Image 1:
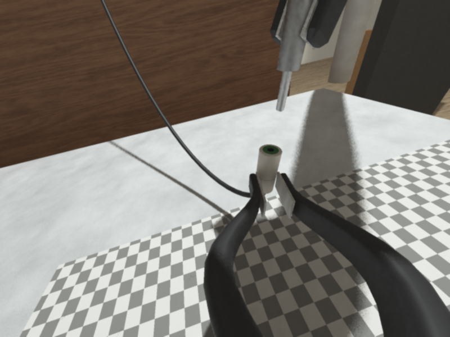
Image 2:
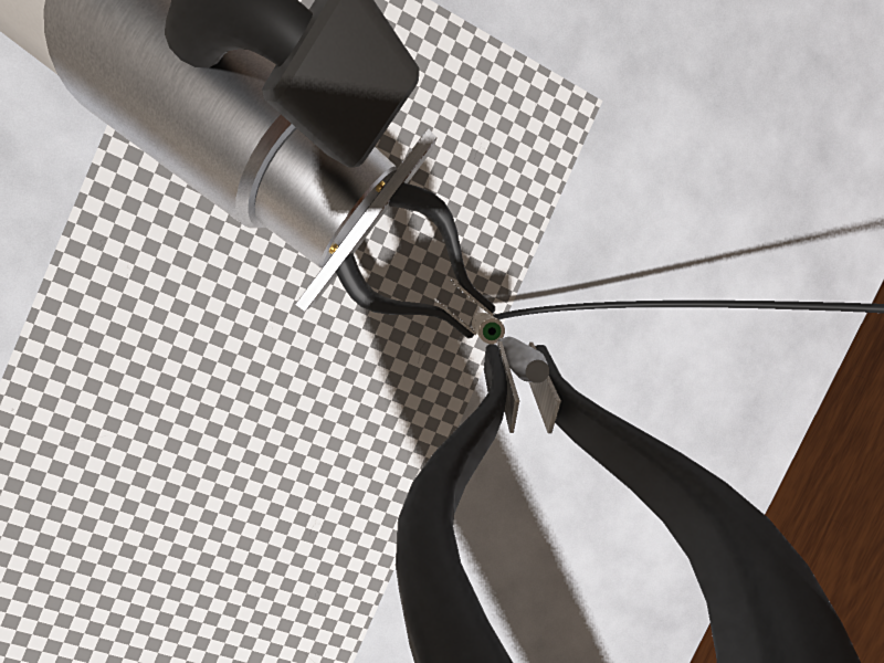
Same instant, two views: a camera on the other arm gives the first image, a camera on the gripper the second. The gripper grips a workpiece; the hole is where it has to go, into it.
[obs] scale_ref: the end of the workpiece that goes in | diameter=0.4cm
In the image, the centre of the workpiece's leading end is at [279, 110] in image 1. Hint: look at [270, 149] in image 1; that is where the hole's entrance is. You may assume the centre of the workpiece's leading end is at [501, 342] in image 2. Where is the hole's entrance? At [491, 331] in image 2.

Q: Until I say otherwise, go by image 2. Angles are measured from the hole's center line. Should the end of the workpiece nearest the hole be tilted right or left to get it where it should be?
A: left

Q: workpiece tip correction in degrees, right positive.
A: -2

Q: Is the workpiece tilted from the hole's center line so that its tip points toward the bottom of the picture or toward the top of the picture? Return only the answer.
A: down

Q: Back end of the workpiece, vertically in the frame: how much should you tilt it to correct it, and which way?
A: 3°, down

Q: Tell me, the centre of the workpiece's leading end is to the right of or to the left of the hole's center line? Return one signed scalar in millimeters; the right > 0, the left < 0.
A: -0.1

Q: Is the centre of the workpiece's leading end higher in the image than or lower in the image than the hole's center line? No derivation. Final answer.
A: lower

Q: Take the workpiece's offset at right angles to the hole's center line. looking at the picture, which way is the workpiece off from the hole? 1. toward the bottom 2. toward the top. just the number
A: 1

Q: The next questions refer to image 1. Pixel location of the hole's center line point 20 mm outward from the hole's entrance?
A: [276, 117]

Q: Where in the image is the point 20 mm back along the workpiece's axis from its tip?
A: [289, 63]

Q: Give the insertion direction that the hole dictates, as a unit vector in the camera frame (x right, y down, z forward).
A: [0.04, 0.76, 0.65]

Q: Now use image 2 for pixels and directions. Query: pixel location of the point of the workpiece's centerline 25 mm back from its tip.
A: [512, 351]

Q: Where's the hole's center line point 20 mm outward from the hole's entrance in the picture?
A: [499, 338]

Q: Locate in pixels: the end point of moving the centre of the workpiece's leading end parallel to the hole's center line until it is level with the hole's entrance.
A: [491, 334]

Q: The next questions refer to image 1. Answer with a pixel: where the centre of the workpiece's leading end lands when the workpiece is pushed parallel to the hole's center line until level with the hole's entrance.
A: [272, 149]
